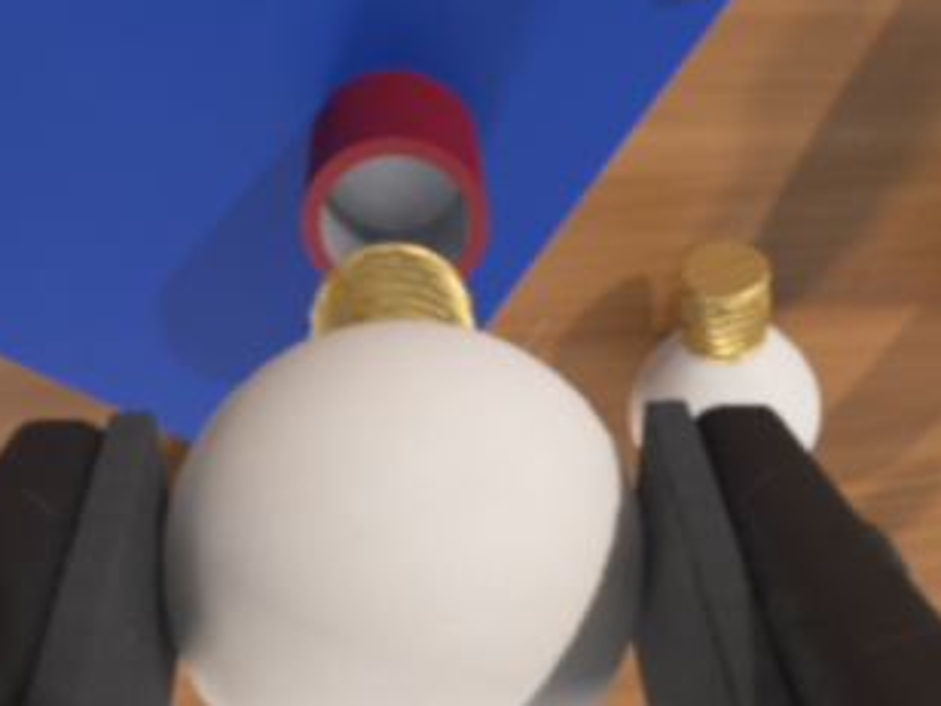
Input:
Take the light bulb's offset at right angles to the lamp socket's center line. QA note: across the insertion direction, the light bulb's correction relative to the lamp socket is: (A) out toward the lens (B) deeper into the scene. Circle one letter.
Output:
B
